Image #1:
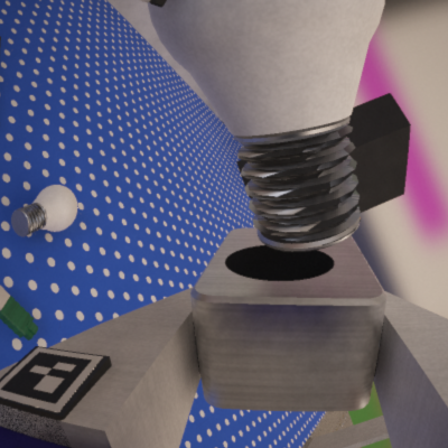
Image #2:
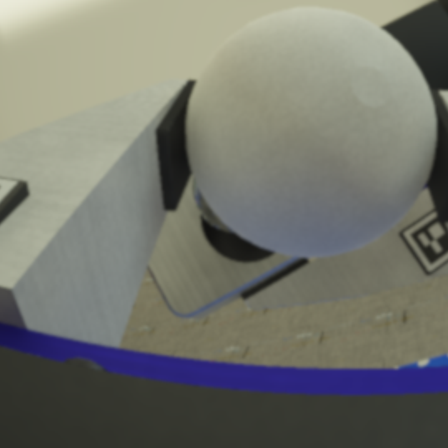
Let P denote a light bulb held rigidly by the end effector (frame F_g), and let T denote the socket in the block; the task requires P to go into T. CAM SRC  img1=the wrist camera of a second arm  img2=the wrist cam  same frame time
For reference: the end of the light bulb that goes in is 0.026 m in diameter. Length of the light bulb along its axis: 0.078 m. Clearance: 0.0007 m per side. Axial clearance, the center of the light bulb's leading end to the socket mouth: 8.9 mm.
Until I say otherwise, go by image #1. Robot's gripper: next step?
Tilt the light bulb's tail end 11° right and 13° away from the camera, pivoting on its leading end. Shift the light bulb 7 mm left. Then guide it straight in.
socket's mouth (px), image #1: (279, 260)
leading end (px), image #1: (308, 226)
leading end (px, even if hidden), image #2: (235, 189)
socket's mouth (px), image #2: (246, 217)
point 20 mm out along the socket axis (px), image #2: (245, 201)
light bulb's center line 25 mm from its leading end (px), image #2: (261, 169)
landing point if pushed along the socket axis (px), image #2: (235, 197)
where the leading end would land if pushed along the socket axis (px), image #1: (307, 261)
